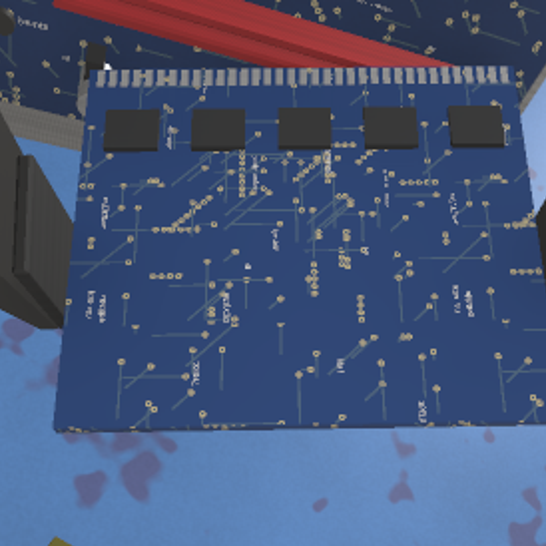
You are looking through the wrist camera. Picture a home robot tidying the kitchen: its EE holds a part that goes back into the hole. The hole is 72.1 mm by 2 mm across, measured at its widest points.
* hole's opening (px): (288, 58)
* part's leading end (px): (302, 70)
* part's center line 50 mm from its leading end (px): (307, 324)
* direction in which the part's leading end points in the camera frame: [-0.02, -0.94, 0.35]
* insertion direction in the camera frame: [-0.02, -0.90, 0.43]
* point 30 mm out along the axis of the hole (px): (290, 190)
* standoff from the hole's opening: 0 mm
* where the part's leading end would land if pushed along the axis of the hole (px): (302, 69)

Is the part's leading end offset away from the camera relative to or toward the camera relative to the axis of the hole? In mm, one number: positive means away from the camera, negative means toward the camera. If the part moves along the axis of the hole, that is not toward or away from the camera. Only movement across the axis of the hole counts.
2

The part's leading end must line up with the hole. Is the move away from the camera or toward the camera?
toward

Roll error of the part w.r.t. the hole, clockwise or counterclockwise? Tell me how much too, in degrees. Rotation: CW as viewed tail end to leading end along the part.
counterclockwise, 18°

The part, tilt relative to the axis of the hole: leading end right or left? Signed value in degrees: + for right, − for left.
0

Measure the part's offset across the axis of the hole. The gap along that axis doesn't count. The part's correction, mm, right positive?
-2 mm

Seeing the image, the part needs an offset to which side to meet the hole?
The left

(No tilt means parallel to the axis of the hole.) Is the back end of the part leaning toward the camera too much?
No

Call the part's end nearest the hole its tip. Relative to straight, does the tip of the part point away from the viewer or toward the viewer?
toward
